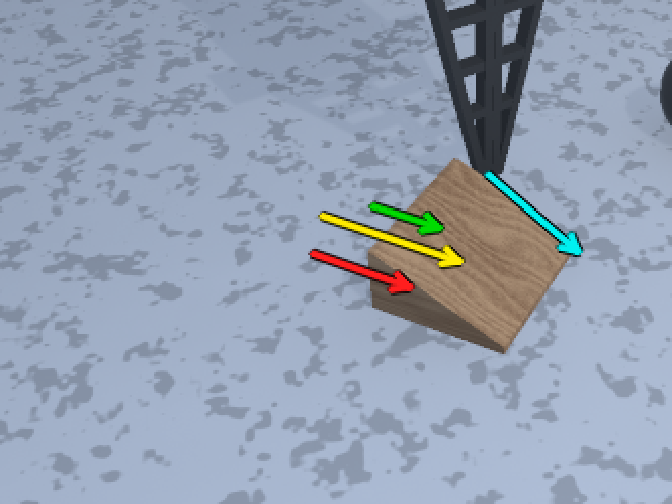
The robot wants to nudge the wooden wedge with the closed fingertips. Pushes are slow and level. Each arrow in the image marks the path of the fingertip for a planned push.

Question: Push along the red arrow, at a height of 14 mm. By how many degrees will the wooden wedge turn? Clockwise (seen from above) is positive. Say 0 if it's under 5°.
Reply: -24

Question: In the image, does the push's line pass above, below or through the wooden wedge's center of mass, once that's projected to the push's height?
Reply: Below it

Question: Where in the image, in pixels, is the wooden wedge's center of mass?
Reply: (461, 253)

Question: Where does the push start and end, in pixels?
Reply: From (313, 253) to (409, 287)
